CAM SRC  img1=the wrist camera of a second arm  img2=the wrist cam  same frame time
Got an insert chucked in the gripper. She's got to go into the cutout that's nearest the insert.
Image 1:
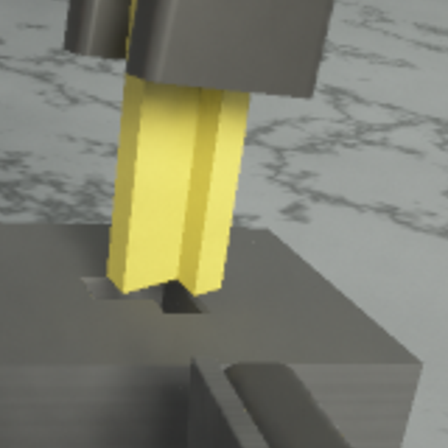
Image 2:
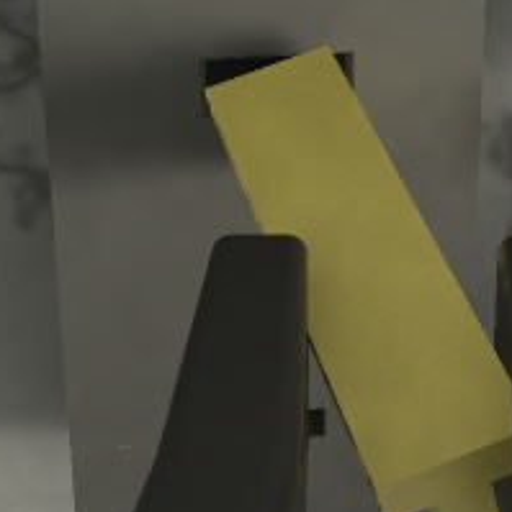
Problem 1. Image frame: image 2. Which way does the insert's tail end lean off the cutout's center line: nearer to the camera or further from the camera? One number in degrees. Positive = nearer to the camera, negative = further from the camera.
-9.2
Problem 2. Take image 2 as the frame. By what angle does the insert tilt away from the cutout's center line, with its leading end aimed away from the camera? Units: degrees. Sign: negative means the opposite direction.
-9.2
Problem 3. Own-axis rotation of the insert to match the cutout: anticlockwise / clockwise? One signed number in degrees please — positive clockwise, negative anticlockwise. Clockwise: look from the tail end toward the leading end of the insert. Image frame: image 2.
13.7
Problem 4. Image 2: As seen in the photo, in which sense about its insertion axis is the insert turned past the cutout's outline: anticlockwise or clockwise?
anticlockwise
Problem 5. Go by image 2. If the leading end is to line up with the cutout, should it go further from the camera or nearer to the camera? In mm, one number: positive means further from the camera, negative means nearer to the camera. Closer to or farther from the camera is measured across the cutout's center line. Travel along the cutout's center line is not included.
1.8
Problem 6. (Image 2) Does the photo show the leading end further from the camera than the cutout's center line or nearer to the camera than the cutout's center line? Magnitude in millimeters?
Nearer, 1.8 mm
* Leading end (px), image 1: [154, 273]
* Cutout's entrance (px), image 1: [138, 288]
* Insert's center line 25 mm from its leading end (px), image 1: [175, 96]
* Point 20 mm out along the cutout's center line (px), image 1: [164, 137]
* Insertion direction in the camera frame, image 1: [-0.10, 0.94, 0.32]
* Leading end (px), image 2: [280, 115]
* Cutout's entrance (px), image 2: [277, 121]
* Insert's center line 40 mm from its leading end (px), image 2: [434, 437]
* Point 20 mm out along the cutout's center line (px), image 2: [301, 242]
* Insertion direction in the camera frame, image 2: [-0.13, -0.42, 0.90]
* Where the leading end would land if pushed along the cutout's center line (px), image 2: [277, 104]
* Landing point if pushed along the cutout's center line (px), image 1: [152, 288]
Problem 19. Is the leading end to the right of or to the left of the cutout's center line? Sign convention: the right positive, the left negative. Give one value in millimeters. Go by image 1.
1.6
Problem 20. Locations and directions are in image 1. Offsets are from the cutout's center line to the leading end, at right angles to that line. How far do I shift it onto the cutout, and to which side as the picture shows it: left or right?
1.6 mm to the left
